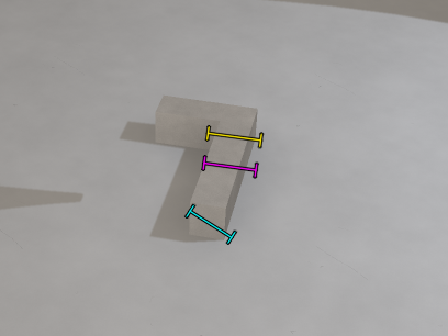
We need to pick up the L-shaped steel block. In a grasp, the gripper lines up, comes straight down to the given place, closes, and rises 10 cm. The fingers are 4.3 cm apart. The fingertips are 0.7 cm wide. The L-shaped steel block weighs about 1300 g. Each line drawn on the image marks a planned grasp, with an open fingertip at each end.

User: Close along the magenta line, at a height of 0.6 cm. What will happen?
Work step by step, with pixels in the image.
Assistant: Open fingertips: (204, 163) and (255, 170)
Way in: clear.
The fingers overlap it by 2.5 cm from their tips.
Width at the pads: 2.6 cm
Once gripped, the pads press on it head-on.
Weight: about 1300 g
Center of mass: (215, 154), 1.1 cm horizontally from the middle of where it's gripped
The pads can hold that.
Answer: It's held firmly, and lifts cleanly.
